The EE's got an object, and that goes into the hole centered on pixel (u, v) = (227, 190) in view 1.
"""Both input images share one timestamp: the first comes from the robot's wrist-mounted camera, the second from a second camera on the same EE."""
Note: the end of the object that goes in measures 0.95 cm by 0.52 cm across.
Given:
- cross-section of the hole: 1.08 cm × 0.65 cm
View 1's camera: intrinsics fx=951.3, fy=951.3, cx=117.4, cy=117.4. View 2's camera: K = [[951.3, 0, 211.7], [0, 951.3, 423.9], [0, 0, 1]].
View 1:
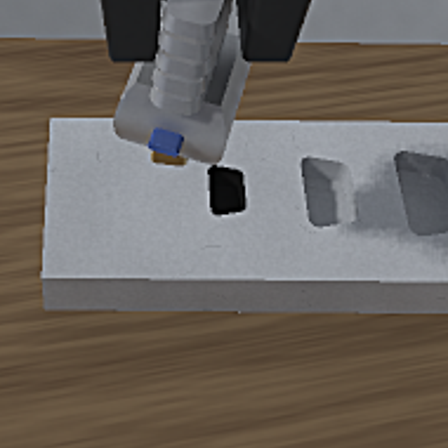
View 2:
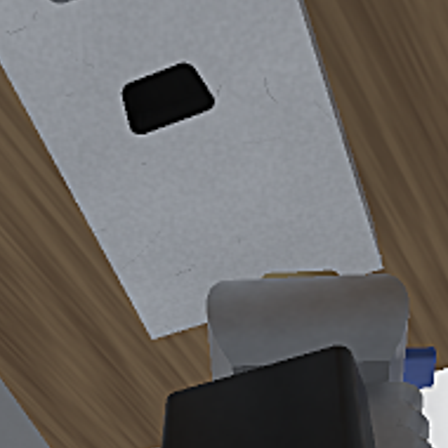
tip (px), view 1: (175, 143)
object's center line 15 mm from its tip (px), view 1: (187, 77)
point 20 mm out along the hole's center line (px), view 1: (240, 122)
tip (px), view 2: (299, 292)
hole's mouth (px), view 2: (165, 98)
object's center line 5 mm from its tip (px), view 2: (302, 321)
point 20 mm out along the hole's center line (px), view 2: (156, 184)
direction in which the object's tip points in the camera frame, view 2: [0.02, -0.66, 0.75]
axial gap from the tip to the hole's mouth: 29.0 mm
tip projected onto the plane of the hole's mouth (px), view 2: (285, 153)
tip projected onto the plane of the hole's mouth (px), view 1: (163, 242)

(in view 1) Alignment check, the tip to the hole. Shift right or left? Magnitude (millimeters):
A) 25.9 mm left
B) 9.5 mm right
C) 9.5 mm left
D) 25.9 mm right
B

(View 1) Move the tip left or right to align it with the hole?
right

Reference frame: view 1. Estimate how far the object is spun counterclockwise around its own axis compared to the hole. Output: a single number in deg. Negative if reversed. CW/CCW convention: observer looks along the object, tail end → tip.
-18

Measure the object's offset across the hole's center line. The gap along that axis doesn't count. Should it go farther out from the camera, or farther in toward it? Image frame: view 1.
Farther out from the camera, 13.0 mm.

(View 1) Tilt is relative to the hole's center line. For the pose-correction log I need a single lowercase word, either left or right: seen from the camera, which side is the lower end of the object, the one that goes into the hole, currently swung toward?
left

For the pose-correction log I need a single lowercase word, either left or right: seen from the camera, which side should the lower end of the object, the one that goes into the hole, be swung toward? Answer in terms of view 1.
right
